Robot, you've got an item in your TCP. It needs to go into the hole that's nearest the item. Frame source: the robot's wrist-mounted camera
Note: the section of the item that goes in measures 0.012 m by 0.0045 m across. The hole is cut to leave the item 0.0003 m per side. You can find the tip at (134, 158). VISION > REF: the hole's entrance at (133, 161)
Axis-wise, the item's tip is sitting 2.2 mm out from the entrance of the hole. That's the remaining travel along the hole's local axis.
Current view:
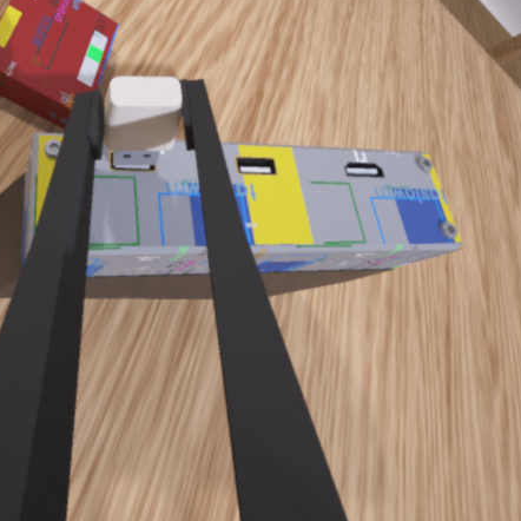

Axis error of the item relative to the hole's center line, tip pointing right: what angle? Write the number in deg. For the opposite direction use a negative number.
10
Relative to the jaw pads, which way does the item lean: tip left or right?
Left
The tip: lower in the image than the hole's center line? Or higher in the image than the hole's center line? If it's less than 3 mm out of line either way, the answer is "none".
none
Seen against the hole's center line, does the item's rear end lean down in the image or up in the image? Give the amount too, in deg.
Up, 5°
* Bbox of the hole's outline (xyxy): [110, 151, 155, 170]
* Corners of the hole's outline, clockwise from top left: (110, 151), (154, 153), (155, 170), (111, 169)
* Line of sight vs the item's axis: 28°
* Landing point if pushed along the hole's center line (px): (133, 161)
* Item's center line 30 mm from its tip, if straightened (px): (168, 107)
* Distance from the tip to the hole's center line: 0.1 mm
